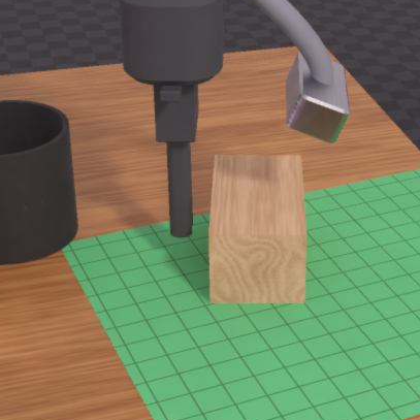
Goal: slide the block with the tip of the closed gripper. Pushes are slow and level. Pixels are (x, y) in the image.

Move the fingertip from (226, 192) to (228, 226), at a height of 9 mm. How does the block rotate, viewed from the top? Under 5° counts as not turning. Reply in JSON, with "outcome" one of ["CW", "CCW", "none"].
{"outcome": "CCW"}
